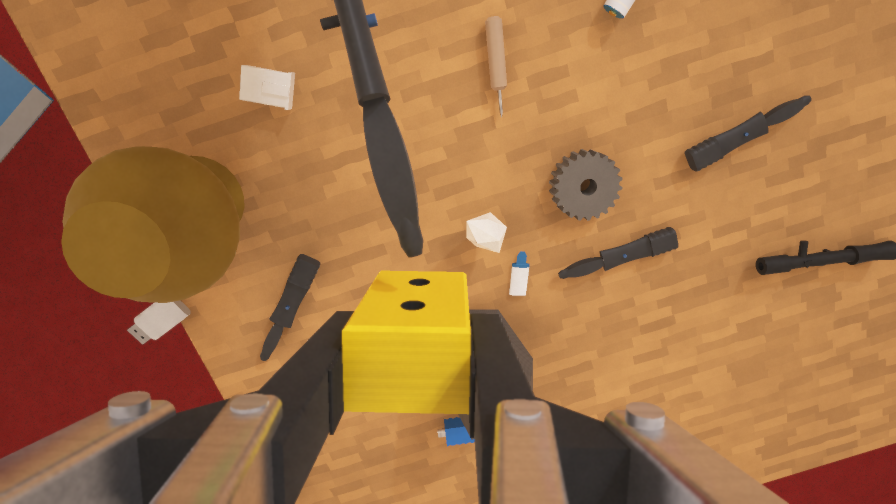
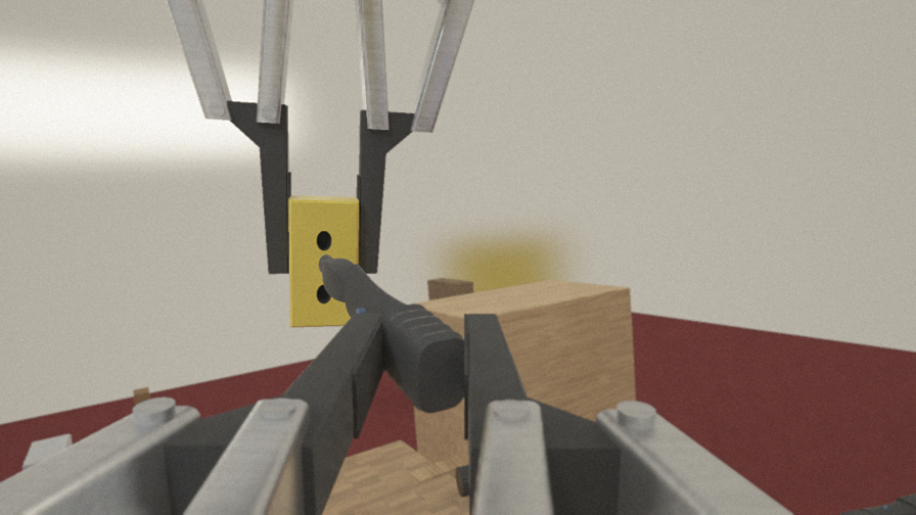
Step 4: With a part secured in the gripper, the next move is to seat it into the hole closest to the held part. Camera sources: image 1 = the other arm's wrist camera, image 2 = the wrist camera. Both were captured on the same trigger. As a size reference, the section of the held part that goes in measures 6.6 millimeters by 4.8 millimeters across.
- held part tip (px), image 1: (415, 255)
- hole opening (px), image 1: (412, 305)
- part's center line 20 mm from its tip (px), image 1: (390, 159)
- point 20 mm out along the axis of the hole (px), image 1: (413, 204)
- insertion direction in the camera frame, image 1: [-0.01, 0.98, 0.19]
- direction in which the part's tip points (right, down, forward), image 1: [0.24, 0.96, 0.13]
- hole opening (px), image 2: (324, 240)
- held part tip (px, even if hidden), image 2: (324, 262)
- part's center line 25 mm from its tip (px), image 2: (348, 285)
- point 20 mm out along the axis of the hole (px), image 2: (324, 252)
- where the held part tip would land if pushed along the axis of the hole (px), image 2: (324, 257)
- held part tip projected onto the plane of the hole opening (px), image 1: (415, 297)
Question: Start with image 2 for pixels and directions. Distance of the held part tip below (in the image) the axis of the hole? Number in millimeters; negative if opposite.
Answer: 5.5
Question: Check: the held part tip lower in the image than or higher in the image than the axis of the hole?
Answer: lower
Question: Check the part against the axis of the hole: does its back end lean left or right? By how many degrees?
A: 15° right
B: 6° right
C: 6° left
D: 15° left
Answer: A
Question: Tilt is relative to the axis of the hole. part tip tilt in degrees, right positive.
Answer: -15
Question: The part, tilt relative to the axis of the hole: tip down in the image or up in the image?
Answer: up
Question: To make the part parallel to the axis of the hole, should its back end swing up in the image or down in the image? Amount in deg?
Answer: 4° up
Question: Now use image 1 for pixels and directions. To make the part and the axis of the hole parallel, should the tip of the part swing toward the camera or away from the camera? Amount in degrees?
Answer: 5° away
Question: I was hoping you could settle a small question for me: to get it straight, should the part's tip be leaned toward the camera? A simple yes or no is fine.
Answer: No
